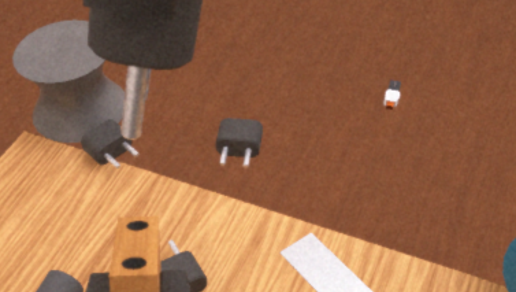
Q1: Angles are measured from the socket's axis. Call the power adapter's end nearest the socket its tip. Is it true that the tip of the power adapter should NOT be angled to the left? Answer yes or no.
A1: yes
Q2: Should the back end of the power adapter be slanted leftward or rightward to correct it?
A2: It should be slanted leftward.
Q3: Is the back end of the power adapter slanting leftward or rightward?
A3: It slants rightward.
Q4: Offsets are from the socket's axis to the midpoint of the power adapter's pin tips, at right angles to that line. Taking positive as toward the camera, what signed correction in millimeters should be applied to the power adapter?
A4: +7.5 mm
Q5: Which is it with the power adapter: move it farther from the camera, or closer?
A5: Move it closer to the camera, 7.5 mm.
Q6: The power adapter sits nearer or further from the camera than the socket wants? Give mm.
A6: Further, 7.5 mm.
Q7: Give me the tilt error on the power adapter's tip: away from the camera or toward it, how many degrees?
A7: Away from the camera, 10°
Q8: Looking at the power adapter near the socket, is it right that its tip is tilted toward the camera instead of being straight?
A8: No
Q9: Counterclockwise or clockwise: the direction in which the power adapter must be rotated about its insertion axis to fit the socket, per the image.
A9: counterclockwise
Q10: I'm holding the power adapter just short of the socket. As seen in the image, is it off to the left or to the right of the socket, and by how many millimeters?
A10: To the right, 1.5 mm
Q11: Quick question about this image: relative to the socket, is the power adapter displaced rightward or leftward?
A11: It's displaced rightward.
